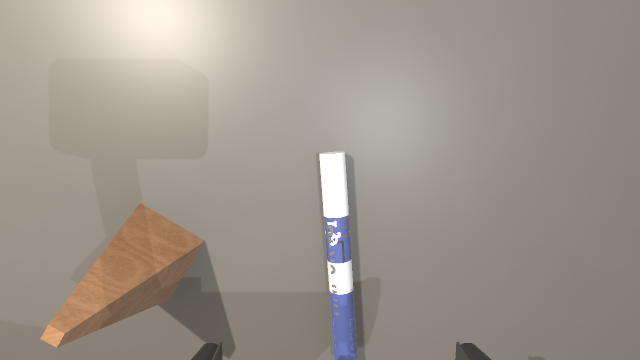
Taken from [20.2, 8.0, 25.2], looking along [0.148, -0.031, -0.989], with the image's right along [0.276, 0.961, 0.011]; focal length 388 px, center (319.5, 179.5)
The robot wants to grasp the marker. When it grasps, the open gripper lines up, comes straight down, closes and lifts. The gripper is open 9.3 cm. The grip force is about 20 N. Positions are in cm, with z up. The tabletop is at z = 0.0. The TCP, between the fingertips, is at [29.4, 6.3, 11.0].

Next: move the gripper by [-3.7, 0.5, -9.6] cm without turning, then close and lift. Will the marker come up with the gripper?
No
